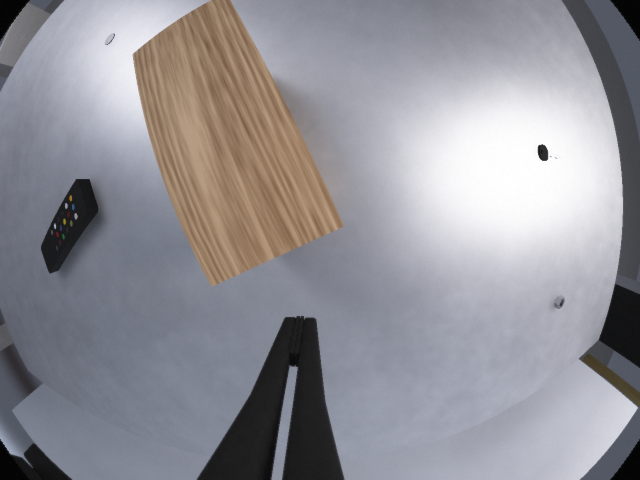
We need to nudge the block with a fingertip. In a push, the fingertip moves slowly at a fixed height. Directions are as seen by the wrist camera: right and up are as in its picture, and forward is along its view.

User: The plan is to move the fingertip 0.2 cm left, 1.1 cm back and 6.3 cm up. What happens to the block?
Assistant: It slides, and turns counterclockwise by about 10° (seen from above).
